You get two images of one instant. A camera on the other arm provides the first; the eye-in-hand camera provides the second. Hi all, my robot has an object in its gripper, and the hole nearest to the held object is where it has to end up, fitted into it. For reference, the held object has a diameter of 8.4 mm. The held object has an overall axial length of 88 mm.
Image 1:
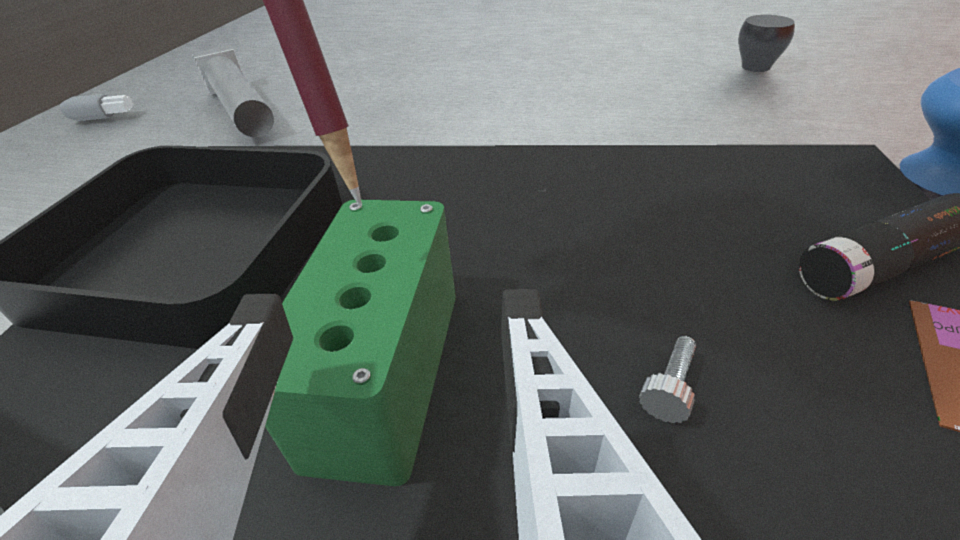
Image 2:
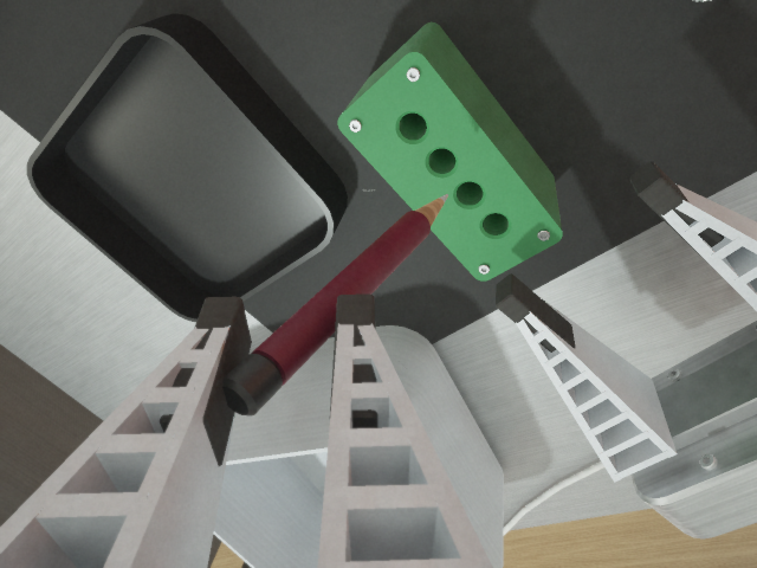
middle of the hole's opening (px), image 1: [370, 261]
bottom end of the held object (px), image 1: [360, 205]
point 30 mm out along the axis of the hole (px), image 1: [346, 171]
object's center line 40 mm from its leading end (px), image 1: [299, 43]
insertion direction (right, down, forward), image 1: [0.06, 0.75, 0.66]
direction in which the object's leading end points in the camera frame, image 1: [0.25, 0.87, 0.42]
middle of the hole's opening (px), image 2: [441, 162]
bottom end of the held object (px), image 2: [447, 195]
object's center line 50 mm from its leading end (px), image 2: [354, 284]
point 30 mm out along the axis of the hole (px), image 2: [430, 207]
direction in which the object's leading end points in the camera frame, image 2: [0.50, -0.51, 0.70]
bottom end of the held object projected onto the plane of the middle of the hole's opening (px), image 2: [453, 164]
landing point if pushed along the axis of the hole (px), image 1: [376, 267]
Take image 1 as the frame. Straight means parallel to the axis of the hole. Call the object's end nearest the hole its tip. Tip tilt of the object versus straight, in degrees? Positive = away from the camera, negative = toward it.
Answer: -18°
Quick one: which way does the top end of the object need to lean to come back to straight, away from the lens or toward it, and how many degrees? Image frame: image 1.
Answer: Toward the lens, 18°
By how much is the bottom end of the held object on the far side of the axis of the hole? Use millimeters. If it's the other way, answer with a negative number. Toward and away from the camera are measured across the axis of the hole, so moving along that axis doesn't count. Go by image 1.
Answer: -3.7
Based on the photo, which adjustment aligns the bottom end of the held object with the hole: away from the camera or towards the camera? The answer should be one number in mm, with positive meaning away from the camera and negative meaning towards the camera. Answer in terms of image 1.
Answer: +3.7
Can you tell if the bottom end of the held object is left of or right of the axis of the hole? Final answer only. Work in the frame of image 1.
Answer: right
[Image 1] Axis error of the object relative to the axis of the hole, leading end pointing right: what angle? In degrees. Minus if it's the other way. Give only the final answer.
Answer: +6
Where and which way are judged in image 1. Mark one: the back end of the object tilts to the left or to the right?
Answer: left
